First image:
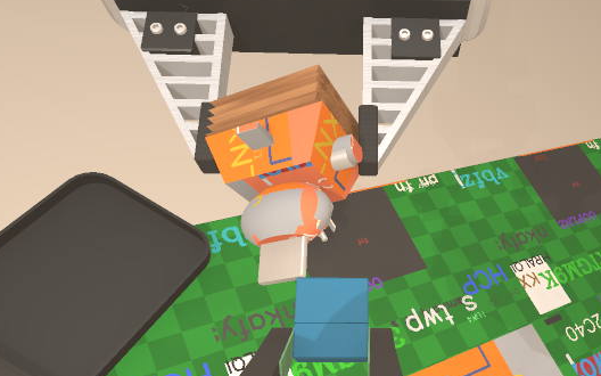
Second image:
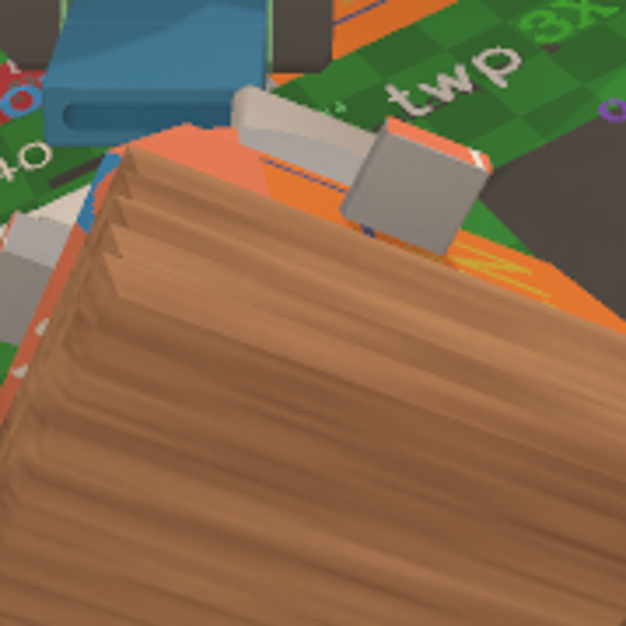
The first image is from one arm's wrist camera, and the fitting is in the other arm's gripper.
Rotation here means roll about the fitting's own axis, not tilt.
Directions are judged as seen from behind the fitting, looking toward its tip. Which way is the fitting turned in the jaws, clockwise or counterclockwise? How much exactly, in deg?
Clockwise, 24°
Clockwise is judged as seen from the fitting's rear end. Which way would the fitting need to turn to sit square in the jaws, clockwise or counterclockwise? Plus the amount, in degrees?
Counterclockwise, 24°
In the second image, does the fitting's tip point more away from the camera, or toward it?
Away
